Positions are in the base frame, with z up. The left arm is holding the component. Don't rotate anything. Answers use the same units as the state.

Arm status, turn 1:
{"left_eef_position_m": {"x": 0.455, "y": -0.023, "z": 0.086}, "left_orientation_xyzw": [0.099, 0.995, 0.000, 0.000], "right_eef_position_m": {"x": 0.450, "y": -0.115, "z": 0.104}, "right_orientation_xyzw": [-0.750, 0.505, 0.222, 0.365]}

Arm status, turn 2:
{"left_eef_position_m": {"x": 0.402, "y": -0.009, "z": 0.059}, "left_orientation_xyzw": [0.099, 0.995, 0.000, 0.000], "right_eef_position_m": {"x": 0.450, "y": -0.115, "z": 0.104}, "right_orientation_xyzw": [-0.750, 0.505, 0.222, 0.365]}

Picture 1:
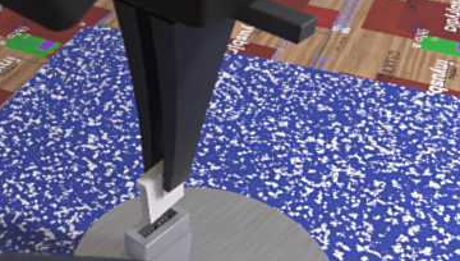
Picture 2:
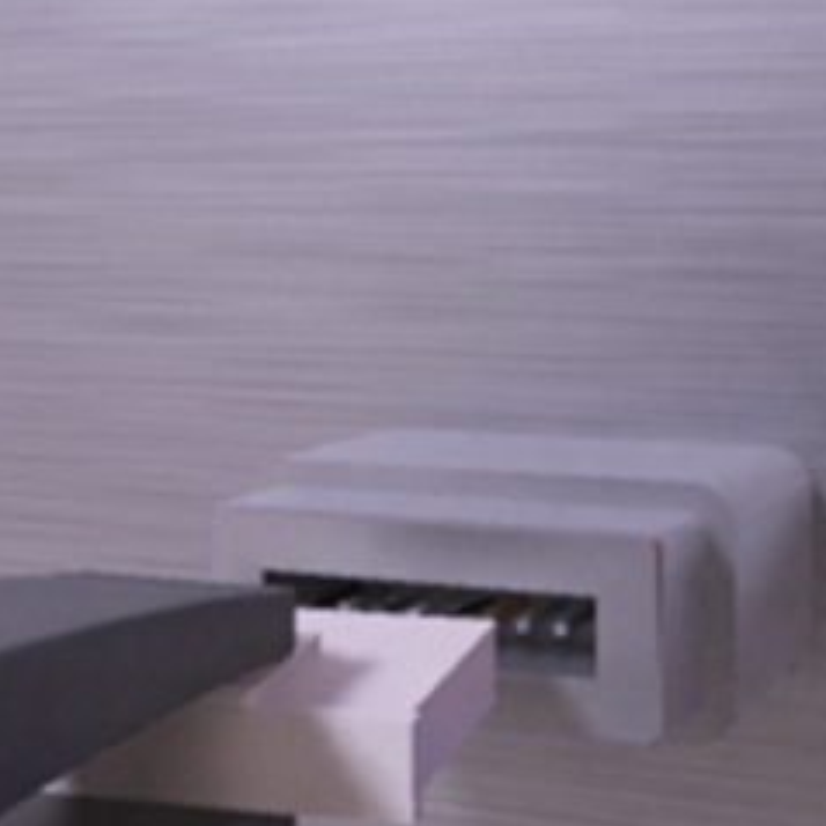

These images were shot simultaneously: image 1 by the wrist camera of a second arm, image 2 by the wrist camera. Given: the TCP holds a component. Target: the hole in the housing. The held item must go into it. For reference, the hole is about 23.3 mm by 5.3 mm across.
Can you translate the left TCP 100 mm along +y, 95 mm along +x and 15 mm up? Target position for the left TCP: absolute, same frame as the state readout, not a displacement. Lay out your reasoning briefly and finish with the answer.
Now at {"x": 0.402, "y": -0.009, "z": 0.059}
Move by {"x": 0.095, "y": 0.100, "z": 0.015}
x: 0.402 + 0.095 = 0.497
y: -0.009 + 0.100 = 0.091
z: 0.059 + 0.015 = 0.074
=> {"x": 0.497, "y": 0.091, "z": 0.074}
